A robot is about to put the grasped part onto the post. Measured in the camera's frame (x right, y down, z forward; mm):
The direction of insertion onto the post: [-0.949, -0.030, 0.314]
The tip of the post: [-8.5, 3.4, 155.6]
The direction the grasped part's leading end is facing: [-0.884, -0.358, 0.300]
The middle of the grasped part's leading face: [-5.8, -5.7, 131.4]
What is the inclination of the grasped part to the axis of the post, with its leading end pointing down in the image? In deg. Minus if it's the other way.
-19
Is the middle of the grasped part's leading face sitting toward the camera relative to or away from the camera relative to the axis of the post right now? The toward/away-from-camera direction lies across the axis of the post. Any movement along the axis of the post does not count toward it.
toward
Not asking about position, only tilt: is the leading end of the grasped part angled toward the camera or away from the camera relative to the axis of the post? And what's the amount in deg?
0 degrees
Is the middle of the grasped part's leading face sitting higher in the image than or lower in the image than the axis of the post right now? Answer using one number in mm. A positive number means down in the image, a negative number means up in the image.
-9
